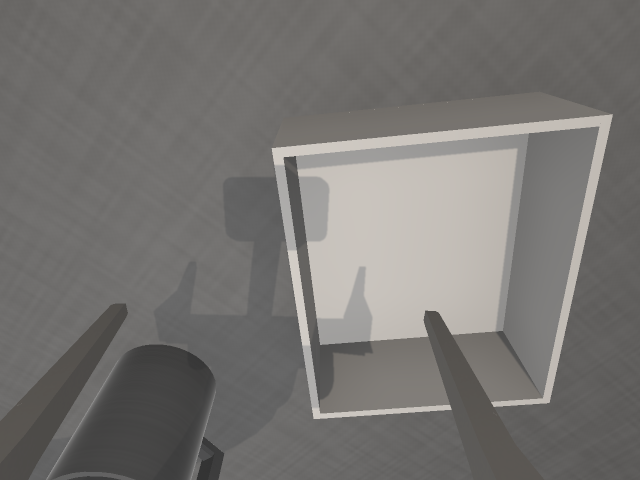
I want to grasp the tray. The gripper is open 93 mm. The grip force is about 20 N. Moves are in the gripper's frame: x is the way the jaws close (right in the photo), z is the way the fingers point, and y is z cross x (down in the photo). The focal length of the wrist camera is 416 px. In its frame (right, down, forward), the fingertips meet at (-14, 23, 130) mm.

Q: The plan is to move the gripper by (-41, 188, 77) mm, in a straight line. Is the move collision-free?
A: No

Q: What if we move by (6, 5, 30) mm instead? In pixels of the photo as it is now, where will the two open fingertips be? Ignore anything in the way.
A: (178, 270) and (421, 276)

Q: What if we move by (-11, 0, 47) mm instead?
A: (147, 238) and (373, 243)

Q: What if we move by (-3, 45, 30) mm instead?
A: (168, 352) and (386, 356)

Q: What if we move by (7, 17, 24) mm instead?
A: (178, 307) and (421, 313)
